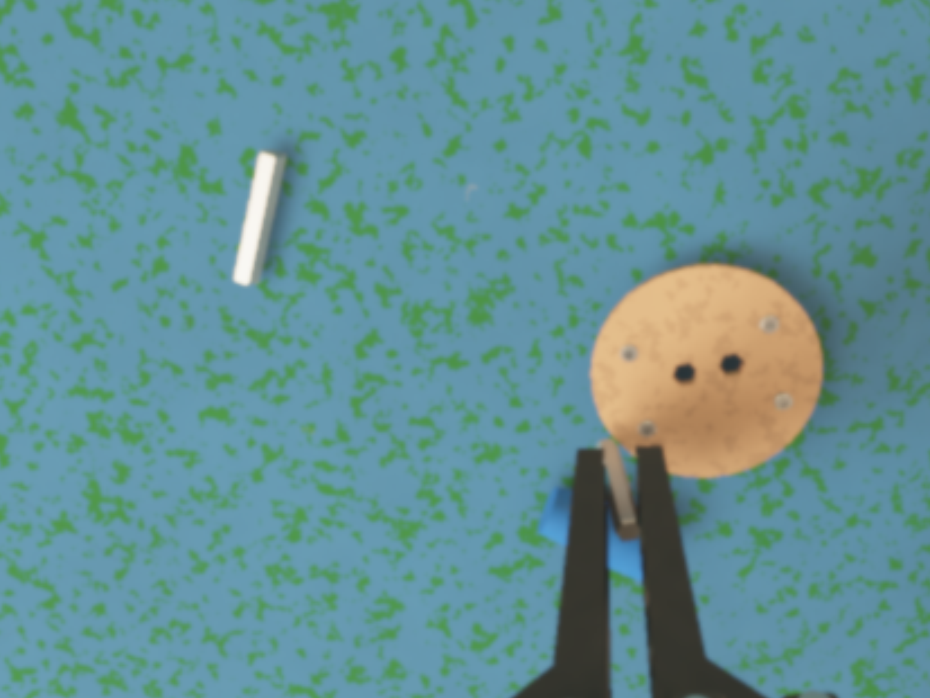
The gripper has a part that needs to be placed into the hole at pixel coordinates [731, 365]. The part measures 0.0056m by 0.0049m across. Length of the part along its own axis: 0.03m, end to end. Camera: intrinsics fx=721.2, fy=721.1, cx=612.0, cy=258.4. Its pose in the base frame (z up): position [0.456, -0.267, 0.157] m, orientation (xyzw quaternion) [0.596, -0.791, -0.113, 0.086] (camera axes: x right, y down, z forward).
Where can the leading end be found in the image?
[606, 447]
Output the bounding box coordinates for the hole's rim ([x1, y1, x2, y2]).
[718, 353, 745, 376]
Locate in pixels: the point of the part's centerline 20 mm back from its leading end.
[620, 499]
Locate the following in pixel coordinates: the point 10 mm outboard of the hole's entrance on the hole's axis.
[739, 384]
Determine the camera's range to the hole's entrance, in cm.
16.8 cm
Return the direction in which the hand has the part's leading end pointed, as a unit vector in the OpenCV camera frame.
[-0.15, -0.29, 0.95]
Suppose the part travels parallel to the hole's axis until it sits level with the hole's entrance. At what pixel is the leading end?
[606, 444]
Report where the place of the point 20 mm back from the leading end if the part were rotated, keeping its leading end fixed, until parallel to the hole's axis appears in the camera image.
[605, 499]
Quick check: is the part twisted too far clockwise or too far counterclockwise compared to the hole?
clockwise
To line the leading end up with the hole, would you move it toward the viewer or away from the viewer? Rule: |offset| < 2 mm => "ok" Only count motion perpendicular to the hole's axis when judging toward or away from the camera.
toward
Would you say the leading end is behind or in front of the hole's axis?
behind
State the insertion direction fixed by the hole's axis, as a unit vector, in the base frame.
[0.00, 0.00, -1.00]
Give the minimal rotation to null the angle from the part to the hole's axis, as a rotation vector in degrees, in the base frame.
[-8, 3, 0]
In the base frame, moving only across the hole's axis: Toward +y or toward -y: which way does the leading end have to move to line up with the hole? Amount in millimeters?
-y, 33 mm
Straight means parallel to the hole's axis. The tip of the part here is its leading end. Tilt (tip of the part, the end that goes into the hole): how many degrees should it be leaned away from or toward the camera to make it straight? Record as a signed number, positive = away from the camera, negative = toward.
2°
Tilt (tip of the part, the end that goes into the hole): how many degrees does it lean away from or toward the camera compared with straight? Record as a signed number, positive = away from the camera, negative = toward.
-2°
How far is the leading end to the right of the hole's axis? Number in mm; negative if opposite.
-32
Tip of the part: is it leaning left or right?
Left.
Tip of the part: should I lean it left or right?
Right.
